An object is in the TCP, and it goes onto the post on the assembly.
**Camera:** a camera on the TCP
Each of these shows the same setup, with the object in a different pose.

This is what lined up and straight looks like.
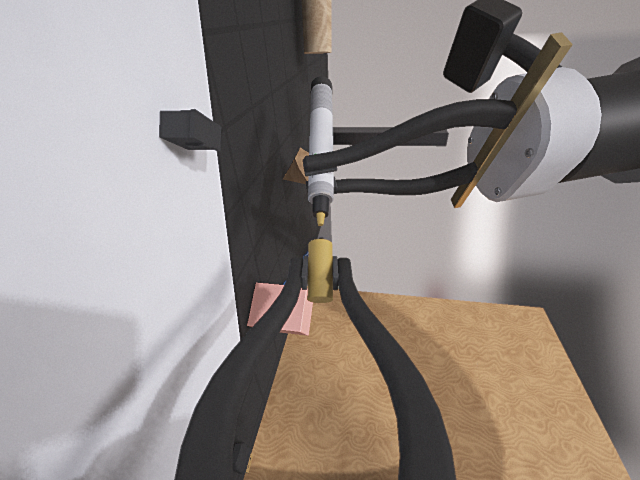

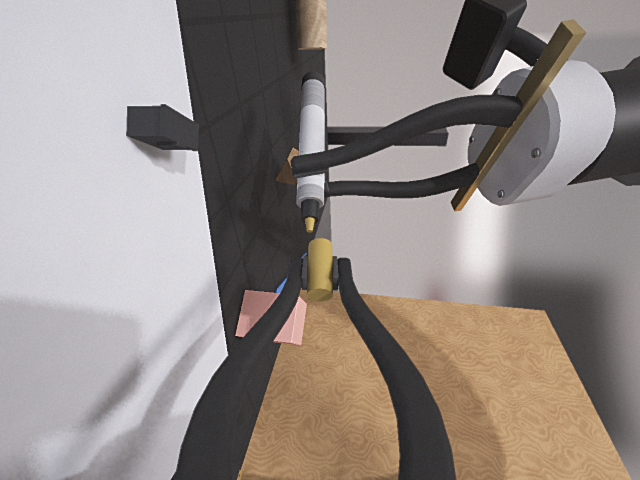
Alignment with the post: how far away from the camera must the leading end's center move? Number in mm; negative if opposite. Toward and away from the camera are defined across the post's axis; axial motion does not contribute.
-11.8
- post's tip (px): [309, 231]

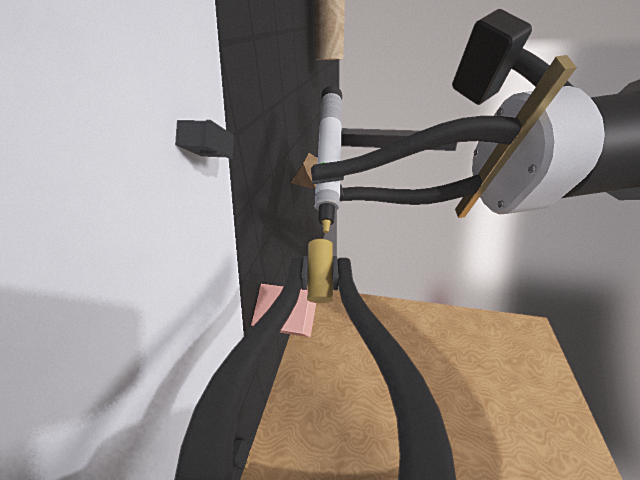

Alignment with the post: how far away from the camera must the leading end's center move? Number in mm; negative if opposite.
+6.4
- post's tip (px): [325, 231]

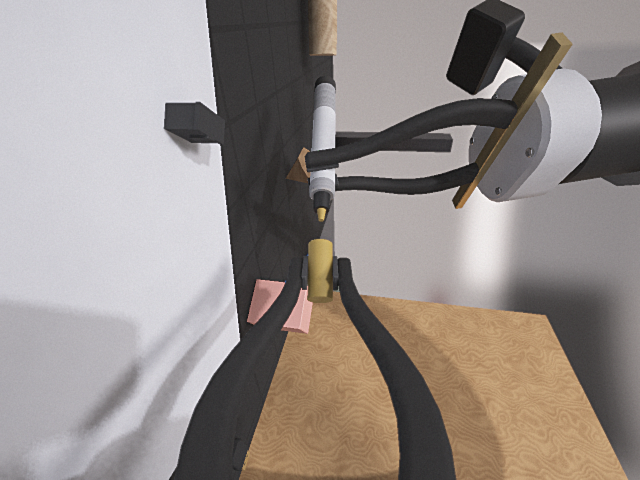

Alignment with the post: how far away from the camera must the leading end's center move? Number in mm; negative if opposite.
0.0
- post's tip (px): [321, 220]

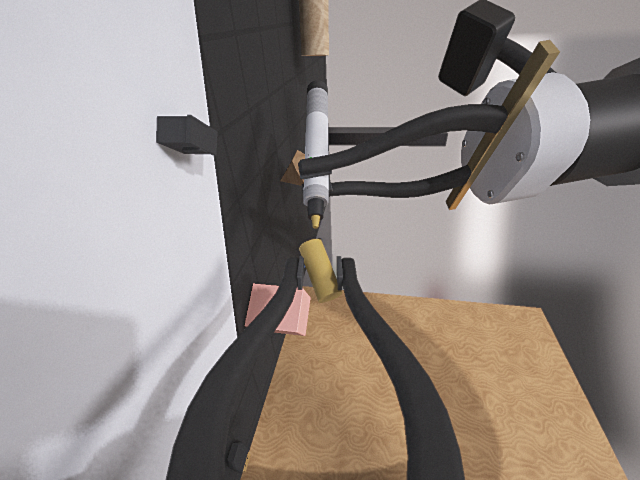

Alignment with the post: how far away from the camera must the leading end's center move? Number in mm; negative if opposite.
+3.0
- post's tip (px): [315, 227]

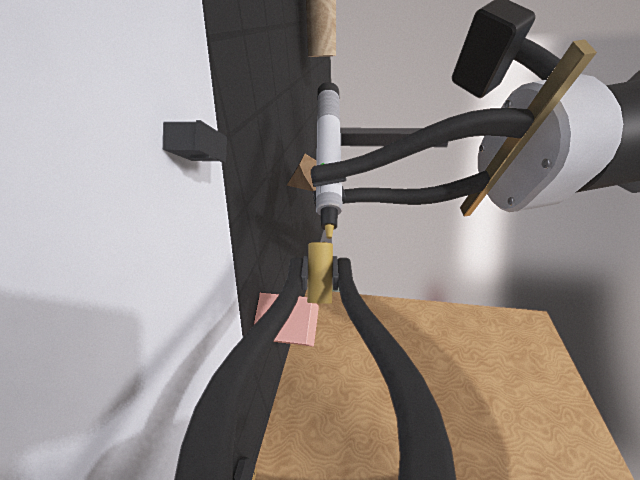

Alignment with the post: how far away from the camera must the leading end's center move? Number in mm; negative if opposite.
+0.5
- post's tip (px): [329, 237]

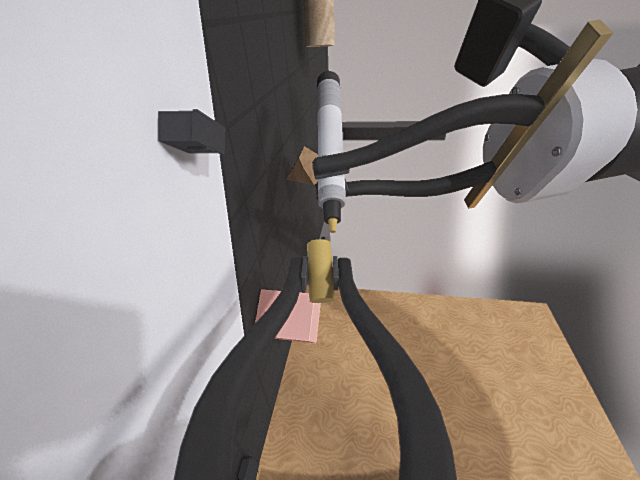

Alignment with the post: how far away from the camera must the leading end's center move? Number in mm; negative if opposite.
-7.7
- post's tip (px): [332, 231]

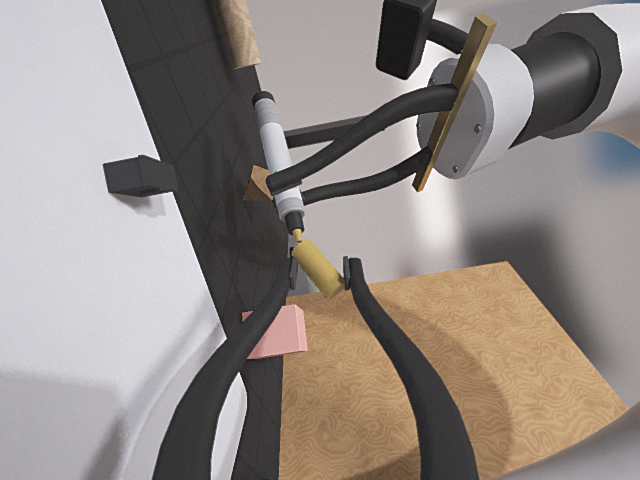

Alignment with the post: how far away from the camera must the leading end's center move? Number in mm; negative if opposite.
-0.4
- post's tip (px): [299, 241]
